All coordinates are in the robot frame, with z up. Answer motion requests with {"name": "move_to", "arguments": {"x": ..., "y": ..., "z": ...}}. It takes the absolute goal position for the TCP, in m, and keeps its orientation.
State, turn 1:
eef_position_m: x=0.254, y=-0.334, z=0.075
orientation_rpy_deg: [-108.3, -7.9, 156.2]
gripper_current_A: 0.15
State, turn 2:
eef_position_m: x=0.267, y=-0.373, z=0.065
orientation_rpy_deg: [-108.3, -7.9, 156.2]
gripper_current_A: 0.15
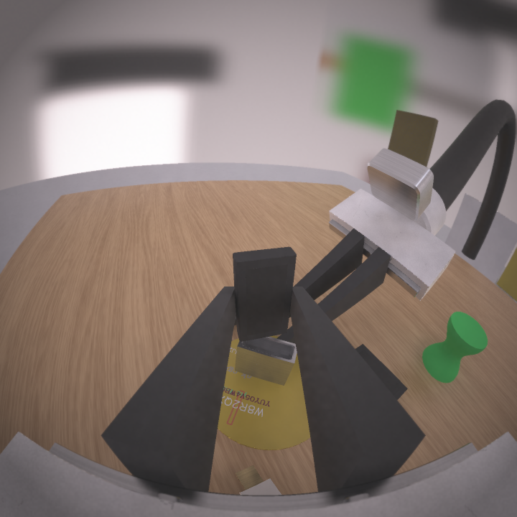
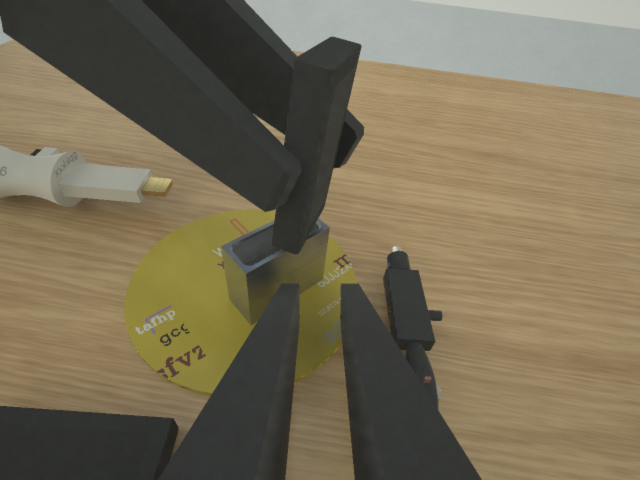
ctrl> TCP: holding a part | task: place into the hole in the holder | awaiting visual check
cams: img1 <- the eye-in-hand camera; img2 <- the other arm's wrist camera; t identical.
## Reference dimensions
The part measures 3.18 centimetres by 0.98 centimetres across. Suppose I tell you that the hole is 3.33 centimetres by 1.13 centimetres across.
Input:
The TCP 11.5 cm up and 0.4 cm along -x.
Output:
{"name": "move_to", "arguments": {"x": 0.263, "y": -0.373, "z": 0.180}}
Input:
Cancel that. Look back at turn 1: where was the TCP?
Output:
x=0.254, y=-0.334, z=0.075
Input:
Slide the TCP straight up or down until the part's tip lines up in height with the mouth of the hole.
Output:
{"name": "move_to", "arguments": {"x": 0.267, "y": -0.373, "z": 0.059}}
